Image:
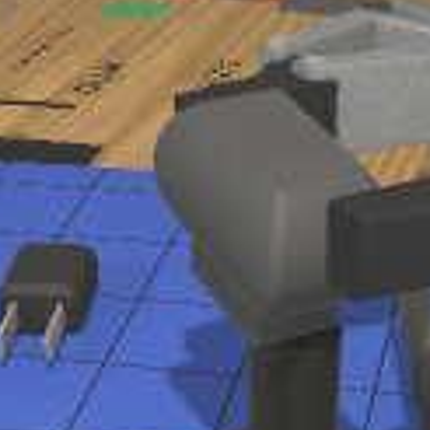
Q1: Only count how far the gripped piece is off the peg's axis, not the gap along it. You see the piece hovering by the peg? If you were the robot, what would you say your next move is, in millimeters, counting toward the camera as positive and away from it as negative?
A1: +5 mm
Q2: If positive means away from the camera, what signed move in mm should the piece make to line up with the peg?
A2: -5 mm
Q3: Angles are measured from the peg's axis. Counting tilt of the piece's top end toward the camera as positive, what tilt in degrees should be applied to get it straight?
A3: -8°
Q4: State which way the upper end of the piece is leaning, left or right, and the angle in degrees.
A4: Right, 5 degrees
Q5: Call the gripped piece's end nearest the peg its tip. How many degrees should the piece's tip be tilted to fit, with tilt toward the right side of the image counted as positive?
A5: 5°
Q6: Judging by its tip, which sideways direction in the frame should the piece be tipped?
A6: Right
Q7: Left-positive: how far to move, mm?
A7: -7 mm
